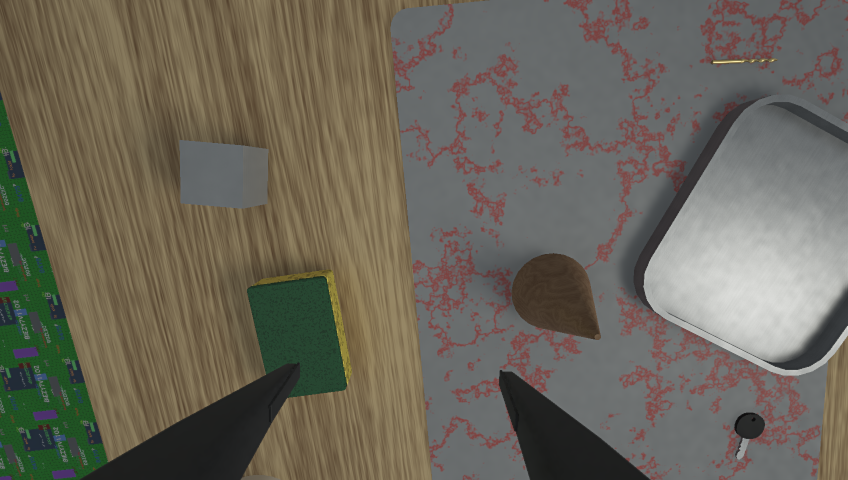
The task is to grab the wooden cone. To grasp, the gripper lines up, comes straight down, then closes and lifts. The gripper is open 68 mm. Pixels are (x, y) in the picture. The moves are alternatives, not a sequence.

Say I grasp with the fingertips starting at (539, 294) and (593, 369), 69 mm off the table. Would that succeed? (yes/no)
no

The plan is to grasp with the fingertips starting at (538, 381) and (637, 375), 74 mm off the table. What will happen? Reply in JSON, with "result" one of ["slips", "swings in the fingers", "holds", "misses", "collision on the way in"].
{"result": "misses"}

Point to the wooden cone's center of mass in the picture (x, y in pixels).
(560, 301)

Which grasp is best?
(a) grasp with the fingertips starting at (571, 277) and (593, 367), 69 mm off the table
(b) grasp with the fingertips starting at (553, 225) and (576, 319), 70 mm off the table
(a)

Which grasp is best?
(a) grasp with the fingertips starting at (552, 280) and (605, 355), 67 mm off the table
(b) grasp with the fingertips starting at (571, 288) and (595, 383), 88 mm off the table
(a)

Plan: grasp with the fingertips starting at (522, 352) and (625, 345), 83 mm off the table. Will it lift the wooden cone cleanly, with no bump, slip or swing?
No
